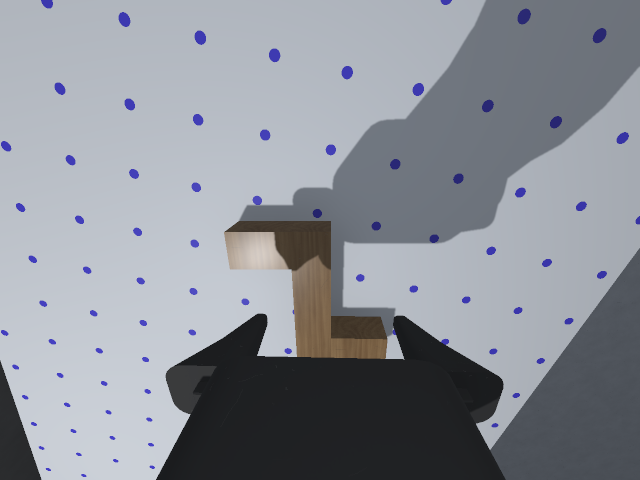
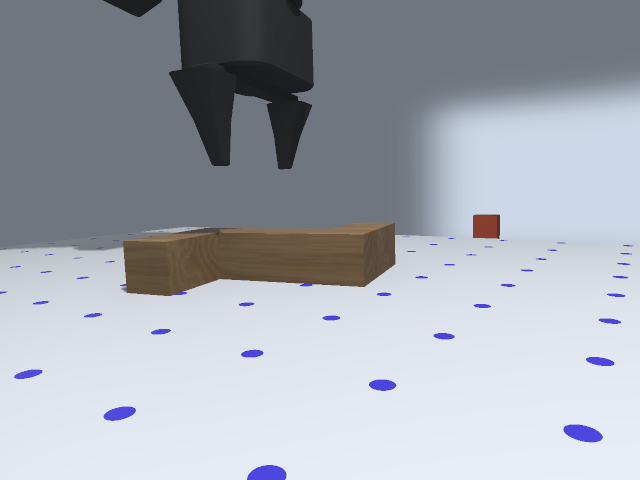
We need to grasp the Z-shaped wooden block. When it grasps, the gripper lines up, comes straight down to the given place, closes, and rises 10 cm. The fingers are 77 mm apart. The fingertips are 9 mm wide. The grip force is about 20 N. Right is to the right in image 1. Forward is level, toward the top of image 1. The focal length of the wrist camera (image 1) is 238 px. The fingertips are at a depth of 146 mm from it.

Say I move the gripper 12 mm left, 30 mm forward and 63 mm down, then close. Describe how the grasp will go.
A finger hits the Z-shaped wooden block on the way in.
